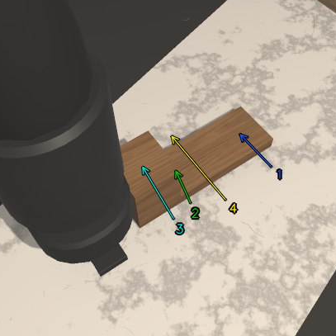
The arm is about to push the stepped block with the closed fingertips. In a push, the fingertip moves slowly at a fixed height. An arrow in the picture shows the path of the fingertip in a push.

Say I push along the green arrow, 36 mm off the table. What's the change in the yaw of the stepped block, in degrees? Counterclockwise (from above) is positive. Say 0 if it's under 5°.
0
